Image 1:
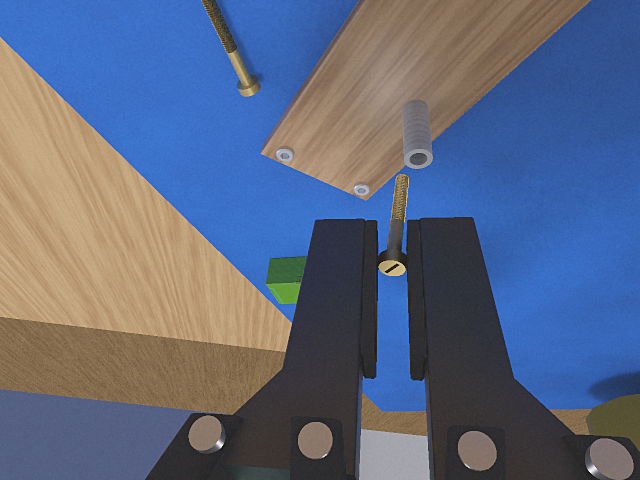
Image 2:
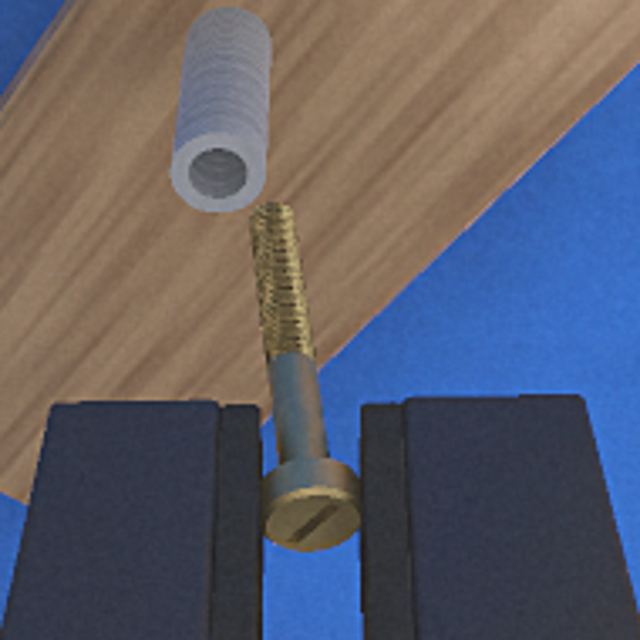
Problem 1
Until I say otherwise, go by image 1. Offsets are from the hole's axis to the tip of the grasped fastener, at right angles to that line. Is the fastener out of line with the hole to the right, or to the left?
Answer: left
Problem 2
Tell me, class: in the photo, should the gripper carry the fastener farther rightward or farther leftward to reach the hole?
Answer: It should carry it farther rightward.
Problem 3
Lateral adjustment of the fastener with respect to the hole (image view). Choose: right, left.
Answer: Right
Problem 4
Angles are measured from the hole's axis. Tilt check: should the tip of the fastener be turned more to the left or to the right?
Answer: left
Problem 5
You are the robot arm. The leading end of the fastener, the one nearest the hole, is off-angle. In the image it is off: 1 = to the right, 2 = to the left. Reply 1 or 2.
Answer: 1
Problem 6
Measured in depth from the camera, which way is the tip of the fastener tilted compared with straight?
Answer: Away from the camera
